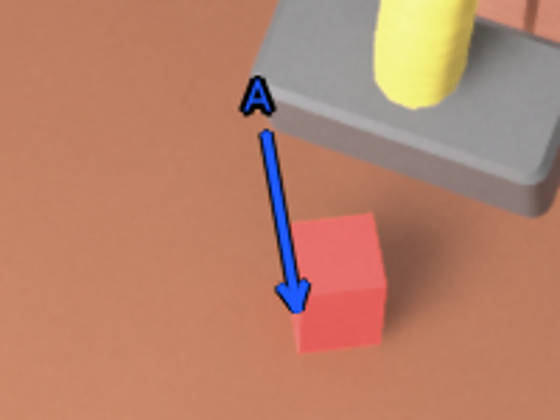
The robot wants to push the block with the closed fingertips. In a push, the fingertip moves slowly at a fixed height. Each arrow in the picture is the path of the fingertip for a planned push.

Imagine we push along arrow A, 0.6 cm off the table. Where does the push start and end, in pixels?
From [266, 134] to [296, 308]

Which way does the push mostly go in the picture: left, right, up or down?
down

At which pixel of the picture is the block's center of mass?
[334, 285]

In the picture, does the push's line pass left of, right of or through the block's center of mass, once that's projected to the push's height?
Left of it

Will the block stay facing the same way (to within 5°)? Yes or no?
No
